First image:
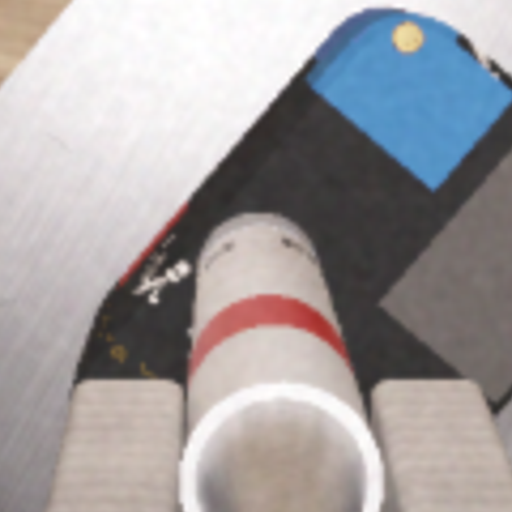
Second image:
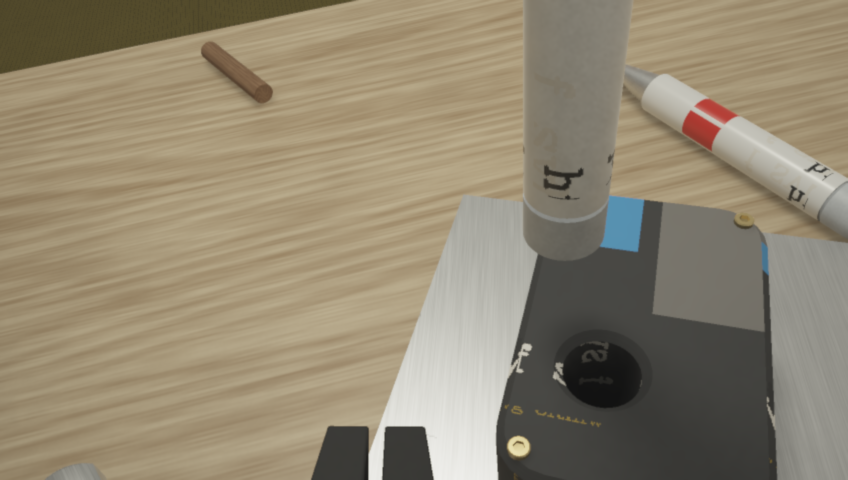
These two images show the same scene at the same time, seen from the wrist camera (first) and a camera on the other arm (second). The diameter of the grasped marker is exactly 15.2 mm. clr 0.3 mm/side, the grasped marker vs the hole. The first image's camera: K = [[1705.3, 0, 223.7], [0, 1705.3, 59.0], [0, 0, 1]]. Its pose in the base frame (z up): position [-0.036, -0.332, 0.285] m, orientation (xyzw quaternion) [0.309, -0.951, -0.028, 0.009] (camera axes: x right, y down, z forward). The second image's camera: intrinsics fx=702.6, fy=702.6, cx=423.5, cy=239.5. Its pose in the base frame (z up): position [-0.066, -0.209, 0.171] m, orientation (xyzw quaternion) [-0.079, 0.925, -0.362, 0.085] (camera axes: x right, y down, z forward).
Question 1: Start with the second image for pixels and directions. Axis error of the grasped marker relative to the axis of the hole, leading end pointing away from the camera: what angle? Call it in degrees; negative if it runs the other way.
0.0
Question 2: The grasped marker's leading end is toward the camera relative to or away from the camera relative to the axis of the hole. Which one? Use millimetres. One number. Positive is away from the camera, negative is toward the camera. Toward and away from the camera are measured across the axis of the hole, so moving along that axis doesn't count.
12.3
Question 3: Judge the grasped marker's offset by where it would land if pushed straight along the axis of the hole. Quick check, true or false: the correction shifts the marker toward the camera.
True
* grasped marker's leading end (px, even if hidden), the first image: (258, 271)
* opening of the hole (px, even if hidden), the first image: (258, 350)
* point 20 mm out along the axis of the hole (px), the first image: (261, 385)
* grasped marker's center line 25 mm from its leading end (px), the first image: (262, 311)
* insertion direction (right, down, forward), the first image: [0.00, -0.06, 1.00]
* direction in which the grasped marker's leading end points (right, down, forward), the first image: [0.00, -0.06, 1.00]
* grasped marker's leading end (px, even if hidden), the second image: (563, 234)
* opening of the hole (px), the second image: (602, 368)
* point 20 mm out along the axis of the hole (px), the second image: (611, 307)
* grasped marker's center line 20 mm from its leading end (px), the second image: (568, 153)
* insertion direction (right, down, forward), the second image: [0.10, 0.68, 0.72]
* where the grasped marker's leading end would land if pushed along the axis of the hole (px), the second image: (558, 314)
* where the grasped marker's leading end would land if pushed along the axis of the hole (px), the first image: (254, 238)
